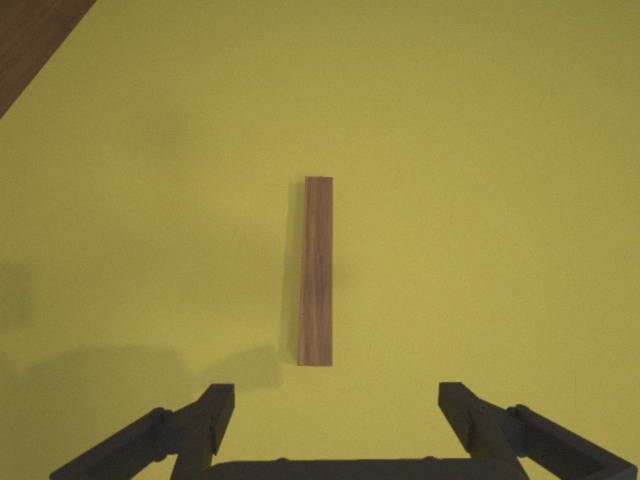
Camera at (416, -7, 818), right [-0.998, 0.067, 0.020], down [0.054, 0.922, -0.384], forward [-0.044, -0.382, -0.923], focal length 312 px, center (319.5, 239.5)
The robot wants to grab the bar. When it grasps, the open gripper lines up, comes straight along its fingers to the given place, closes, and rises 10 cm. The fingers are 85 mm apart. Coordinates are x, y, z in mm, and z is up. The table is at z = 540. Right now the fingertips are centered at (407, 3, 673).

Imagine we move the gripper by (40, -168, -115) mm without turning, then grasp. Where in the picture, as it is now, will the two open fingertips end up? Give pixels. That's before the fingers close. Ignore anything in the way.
(227, 194) and (316, 194)

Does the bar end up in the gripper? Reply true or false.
false
